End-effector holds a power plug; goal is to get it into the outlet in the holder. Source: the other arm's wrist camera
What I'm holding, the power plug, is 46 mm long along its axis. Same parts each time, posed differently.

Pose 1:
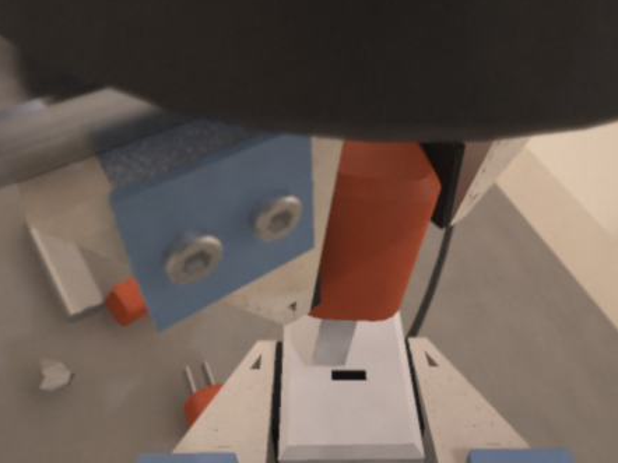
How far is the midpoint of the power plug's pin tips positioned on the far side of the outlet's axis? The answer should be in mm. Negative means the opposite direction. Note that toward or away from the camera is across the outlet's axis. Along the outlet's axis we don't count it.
0.7
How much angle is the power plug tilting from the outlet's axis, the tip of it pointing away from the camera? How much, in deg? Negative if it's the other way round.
-7.4
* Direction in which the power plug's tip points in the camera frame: [-0.14, 0.87, 0.47]

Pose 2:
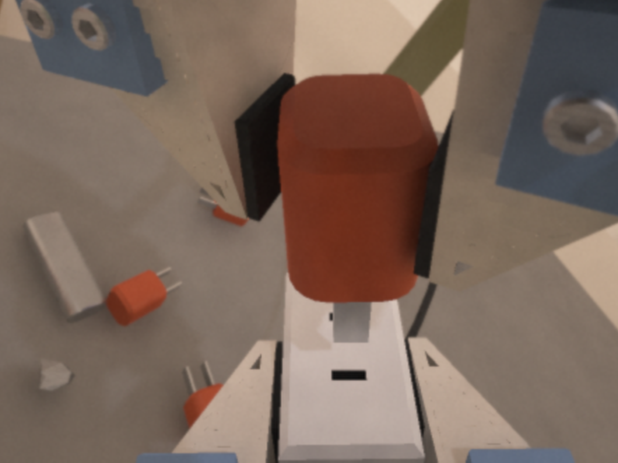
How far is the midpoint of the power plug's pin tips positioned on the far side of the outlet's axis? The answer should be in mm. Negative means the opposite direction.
0.0
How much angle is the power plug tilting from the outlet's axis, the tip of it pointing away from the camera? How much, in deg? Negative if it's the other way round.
-0.2
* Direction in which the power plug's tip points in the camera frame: [0.03, 0.82, 0.58]

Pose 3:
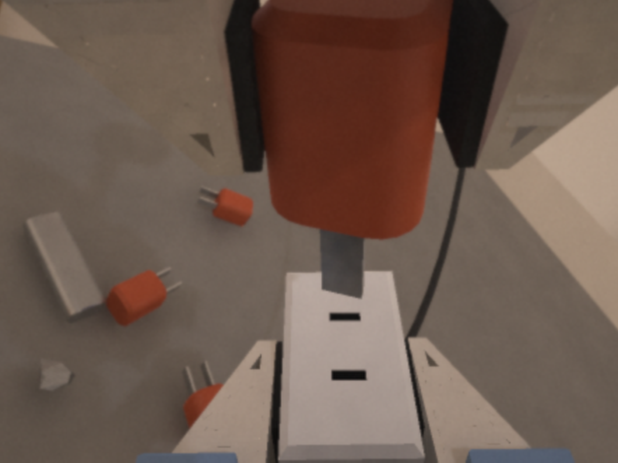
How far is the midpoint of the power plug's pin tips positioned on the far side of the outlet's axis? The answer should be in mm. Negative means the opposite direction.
-2.7
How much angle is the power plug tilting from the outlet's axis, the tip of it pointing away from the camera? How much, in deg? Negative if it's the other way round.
-0.9
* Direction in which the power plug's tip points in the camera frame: [0.04, 0.82, 0.57]
